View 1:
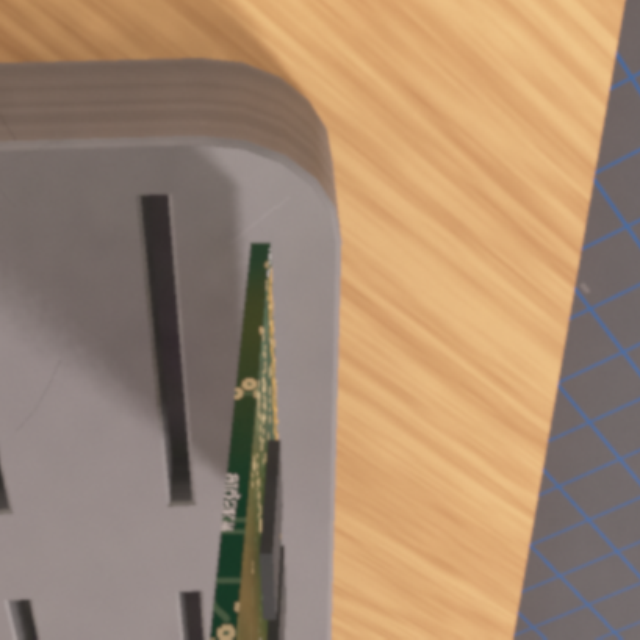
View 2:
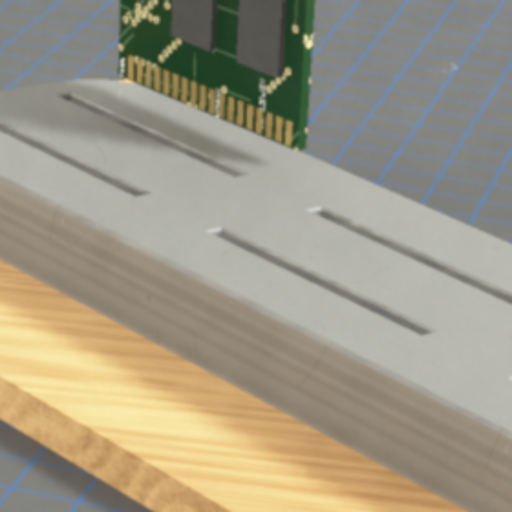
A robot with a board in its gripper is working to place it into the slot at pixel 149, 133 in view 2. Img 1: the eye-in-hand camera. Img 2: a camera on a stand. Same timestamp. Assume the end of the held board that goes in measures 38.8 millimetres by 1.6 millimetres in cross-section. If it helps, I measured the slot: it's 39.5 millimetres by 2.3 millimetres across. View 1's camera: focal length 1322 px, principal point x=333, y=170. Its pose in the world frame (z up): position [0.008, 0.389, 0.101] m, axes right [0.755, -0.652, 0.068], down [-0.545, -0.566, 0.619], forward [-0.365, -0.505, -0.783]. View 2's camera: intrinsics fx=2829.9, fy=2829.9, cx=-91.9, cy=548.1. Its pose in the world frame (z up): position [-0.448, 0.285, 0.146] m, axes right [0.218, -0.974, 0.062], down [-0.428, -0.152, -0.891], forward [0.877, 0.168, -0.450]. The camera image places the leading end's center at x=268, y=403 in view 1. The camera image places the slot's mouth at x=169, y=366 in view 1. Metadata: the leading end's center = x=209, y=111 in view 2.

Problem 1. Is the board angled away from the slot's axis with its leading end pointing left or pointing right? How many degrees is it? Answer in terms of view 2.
4 degrees right

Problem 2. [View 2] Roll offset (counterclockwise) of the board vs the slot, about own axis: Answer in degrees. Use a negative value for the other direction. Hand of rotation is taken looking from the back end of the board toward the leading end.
1

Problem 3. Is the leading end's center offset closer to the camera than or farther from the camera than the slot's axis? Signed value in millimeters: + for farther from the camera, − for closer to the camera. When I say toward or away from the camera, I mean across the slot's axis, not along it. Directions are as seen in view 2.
4.1

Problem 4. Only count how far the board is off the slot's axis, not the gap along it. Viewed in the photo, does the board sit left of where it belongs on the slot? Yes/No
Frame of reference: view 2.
No

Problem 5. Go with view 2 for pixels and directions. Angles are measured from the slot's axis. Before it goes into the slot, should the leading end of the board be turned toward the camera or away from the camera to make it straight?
toward

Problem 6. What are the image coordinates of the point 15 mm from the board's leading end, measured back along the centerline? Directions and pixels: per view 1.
x=257, y=542

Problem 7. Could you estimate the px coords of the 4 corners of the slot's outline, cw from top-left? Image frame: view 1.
x=140, y=197, x=168, y=196, x=192, y=503, x=169, y=504

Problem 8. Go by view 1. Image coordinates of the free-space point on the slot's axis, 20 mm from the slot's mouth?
x=161, y=553

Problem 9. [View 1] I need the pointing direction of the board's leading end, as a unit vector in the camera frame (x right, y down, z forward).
[0.02, -0.62, 0.79]

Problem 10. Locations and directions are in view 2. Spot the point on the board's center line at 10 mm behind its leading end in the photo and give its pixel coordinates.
x=211, y=45

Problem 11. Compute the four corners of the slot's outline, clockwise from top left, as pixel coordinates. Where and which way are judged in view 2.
x=58, y=95, x=70, y=93, x=247, y=173, x=234, y=176

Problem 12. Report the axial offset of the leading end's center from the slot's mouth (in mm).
2.7

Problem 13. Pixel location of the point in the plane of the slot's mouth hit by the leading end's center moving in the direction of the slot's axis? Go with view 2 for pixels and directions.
x=207, y=129

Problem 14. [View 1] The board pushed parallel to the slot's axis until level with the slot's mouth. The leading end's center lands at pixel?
x=267, y=381

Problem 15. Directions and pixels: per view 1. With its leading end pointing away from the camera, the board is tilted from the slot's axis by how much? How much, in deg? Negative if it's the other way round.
0

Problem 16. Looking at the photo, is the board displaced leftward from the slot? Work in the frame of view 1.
No

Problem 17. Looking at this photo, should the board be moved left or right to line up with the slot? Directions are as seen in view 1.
It should be moved left.

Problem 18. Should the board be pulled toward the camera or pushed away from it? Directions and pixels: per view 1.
pulled

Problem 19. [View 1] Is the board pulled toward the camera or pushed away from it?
pushed
